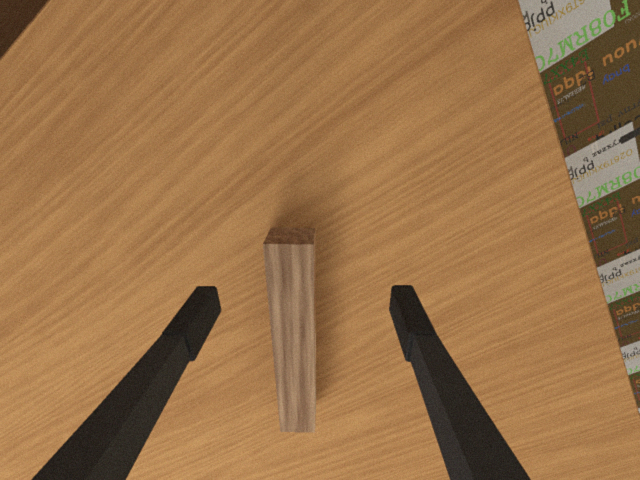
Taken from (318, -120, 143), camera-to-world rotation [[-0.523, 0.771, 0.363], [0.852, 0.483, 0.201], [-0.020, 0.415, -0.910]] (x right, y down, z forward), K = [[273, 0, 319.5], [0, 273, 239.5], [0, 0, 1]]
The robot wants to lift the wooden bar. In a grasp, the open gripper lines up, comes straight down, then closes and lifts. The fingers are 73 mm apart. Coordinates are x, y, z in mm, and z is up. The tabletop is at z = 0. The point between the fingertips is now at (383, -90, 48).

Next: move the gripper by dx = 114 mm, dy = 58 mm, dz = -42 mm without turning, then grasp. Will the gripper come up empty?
No.
